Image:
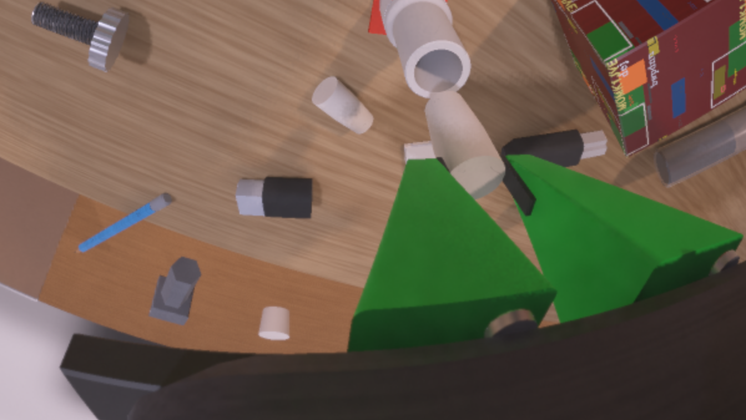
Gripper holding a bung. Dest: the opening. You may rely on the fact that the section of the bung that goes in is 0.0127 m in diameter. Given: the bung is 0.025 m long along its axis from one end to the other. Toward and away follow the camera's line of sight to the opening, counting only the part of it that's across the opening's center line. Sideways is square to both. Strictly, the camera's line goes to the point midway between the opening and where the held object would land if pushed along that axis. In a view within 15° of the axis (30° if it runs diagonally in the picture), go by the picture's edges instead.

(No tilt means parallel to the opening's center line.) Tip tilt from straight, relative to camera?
2° toward the camera.
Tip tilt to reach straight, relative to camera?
2° away from the camera.
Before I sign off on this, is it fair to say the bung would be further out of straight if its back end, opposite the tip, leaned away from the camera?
Yes
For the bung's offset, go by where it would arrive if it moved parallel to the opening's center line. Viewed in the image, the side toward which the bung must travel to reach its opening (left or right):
Right
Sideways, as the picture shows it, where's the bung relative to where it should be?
Too far left
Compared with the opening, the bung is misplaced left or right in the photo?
Left
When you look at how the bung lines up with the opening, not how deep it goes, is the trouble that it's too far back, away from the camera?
Yes
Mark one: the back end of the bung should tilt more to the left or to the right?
left
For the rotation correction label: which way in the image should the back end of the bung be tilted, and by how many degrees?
Left, 3°
